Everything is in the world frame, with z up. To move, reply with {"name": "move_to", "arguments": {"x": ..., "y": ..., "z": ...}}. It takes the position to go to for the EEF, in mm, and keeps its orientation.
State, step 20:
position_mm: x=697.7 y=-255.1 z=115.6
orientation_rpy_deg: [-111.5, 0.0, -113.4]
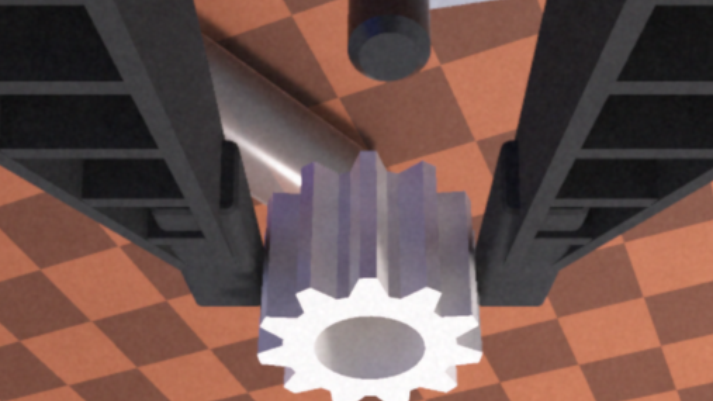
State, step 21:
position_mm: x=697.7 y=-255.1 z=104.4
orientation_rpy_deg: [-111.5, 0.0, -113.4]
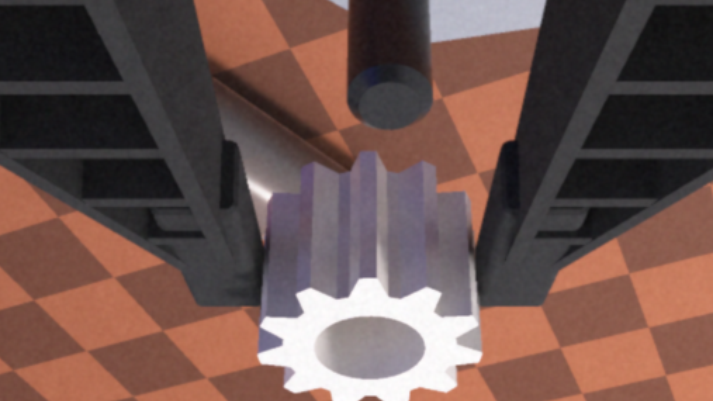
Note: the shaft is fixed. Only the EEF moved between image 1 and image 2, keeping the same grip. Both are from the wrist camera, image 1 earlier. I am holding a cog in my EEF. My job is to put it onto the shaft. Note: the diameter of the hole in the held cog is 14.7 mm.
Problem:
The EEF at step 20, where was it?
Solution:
x=697.7 y=-255.1 z=115.6

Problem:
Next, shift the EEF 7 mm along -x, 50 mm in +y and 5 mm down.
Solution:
{"name": "move_to", "arguments": {"x": 690.7, "y": -205.1, "z": 99.4}}

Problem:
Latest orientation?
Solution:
[-111.5, 0.0, -113.4]
